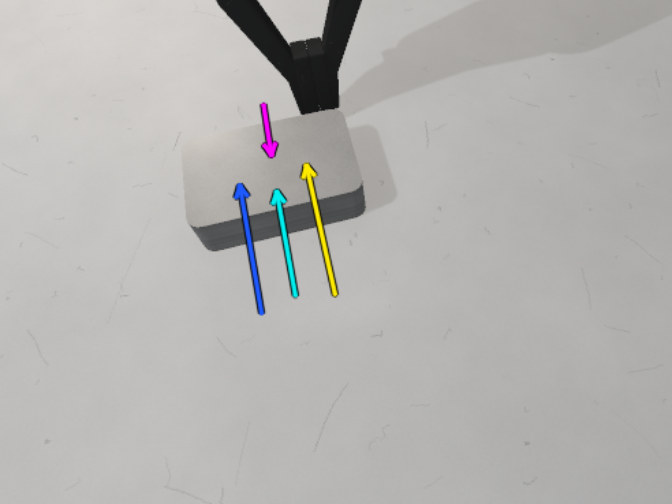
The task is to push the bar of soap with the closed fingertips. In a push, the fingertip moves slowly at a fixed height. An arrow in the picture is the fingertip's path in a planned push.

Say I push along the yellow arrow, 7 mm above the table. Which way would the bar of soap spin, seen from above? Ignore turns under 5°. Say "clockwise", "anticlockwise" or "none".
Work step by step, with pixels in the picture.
The push goes from [335, 294] to [306, 165].
In the picture, it goes mostly up.
The center of mass is at [275, 177]. Projected to the push's height, it's at [277, 183].
The push's line passes right of the center of mass.
Pushing up, right of the center of mass, turns it counterclockwise.
Answer: anticlockwise
